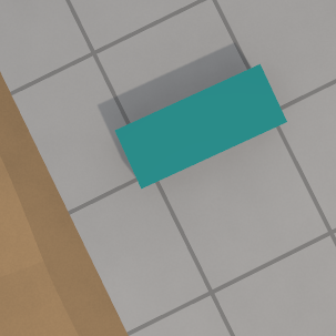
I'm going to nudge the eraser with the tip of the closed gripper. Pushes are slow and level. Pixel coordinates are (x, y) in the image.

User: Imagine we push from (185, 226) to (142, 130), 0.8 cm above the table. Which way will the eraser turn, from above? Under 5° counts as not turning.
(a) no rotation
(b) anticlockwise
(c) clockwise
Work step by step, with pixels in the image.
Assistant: In the image, it goes mostly up.
The center of mass is at (199, 127).
The push's line passes left of the center of mass.
Pushing up, left of the center of mass, turns it clockwise.
Answer: c
